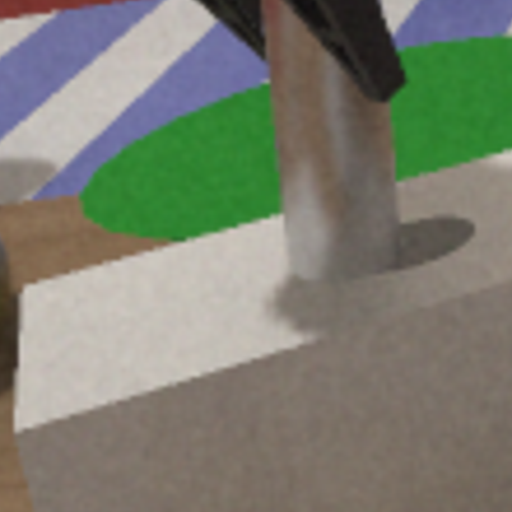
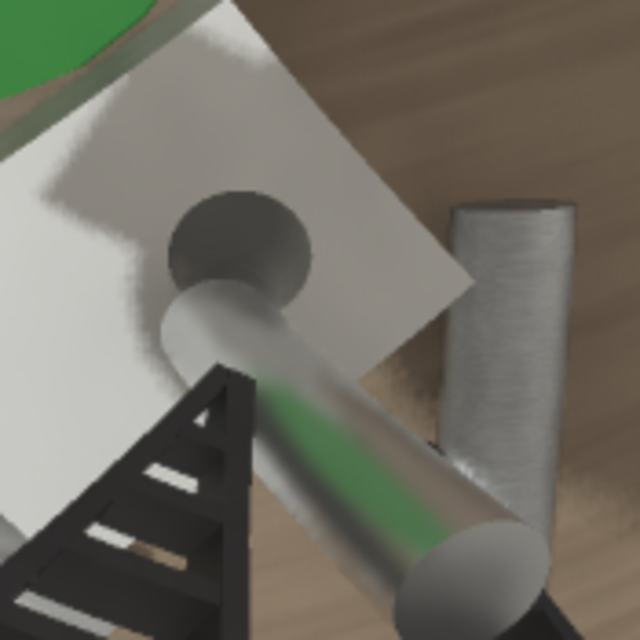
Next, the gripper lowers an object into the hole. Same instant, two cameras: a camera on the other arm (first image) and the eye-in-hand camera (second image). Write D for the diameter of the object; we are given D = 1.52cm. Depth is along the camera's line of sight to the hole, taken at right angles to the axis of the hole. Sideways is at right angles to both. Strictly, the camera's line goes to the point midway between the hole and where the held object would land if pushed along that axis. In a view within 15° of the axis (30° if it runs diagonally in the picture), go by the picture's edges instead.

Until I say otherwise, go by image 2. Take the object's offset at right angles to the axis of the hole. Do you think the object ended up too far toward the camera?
No
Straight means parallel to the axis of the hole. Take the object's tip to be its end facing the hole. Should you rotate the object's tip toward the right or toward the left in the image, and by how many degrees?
Toward the right, 8.5°
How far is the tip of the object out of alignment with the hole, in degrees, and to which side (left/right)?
8.5 degrees, left
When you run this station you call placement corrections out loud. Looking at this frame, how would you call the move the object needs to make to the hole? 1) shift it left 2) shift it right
2
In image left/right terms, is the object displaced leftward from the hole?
Yes
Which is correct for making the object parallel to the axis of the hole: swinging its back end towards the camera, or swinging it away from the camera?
towards
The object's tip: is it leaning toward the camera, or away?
toward
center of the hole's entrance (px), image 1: (408, 244)
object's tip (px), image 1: (344, 251)
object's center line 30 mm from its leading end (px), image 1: (327, 63)
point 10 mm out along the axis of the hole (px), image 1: (394, 180)
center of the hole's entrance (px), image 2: (240, 257)
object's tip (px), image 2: (217, 329)
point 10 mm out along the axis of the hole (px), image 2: (252, 277)
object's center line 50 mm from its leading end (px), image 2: (404, 524)
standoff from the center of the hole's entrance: 3.5 mm
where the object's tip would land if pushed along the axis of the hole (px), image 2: (214, 321)
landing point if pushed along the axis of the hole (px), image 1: (350, 274)
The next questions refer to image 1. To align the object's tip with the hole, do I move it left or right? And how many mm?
right, 8.4 mm
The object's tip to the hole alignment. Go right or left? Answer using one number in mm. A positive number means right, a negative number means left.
8.4
